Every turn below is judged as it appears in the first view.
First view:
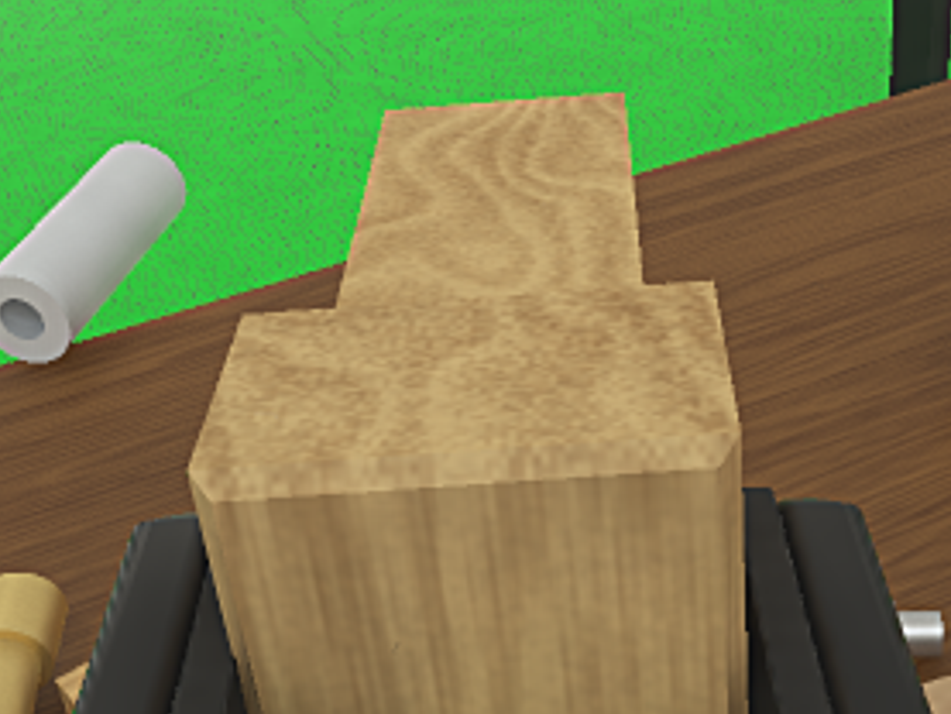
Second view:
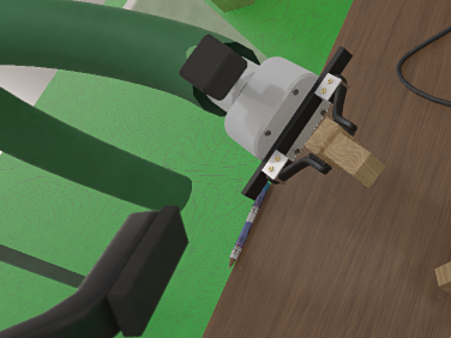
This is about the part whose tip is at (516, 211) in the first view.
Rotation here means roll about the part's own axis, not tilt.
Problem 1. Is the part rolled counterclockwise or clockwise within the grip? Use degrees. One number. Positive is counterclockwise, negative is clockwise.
4
